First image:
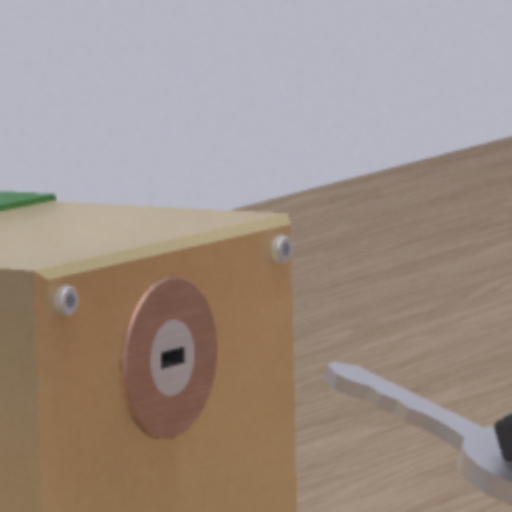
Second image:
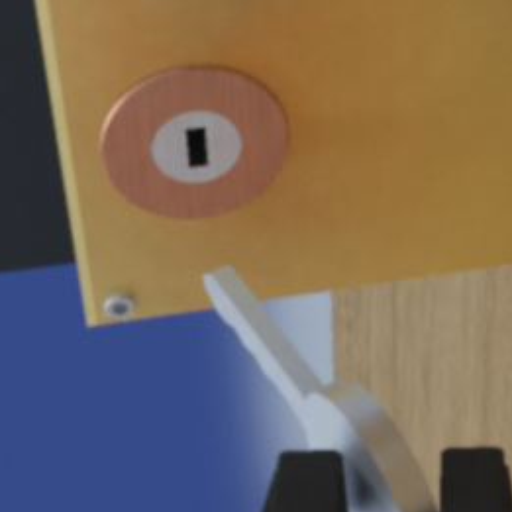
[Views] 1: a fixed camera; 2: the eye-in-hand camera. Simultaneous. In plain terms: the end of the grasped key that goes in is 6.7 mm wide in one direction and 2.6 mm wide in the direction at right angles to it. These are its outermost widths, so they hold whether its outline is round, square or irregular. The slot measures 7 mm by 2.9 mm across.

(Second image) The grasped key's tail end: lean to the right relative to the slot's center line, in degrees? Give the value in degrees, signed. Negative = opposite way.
20.1
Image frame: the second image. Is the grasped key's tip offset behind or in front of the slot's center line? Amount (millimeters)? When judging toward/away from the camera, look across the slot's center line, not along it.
0.7 mm in front
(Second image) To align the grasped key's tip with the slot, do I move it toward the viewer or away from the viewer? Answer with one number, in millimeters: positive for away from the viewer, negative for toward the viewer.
0.7
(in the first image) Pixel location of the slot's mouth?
[172, 357]
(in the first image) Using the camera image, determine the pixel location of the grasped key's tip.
[329, 370]
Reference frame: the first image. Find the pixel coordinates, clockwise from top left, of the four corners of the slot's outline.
[160, 352], [184, 346], [184, 363], [160, 369]
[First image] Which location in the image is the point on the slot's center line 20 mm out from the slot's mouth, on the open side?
[276, 366]
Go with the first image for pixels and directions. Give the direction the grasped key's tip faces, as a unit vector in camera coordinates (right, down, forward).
[-0.69, -0.40, 0.61]
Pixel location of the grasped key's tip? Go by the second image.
[213, 276]
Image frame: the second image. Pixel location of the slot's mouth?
[197, 147]
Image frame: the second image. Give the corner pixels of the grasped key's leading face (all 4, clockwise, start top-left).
[202, 274], [222, 266], [224, 278], [204, 286]
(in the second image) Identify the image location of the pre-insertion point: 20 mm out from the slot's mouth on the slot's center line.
[208, 233]
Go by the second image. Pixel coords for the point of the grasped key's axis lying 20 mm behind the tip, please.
[289, 376]
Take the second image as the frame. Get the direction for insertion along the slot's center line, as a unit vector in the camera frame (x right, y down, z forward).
[-0.27, -0.51, 0.82]
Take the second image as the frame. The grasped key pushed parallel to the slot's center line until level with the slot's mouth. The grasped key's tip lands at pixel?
[196, 143]
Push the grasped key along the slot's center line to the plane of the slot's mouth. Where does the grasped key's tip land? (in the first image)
[175, 357]
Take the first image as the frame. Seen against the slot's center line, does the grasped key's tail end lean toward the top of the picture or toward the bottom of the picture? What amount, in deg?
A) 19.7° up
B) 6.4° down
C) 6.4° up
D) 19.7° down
D
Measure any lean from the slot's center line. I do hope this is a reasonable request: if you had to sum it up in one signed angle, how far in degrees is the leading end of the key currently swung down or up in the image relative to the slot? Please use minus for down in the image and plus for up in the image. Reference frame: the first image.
+19.7°
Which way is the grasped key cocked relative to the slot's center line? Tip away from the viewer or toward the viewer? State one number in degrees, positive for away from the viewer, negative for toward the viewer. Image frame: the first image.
-4.4
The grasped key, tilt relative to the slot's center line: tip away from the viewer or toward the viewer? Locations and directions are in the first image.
toward
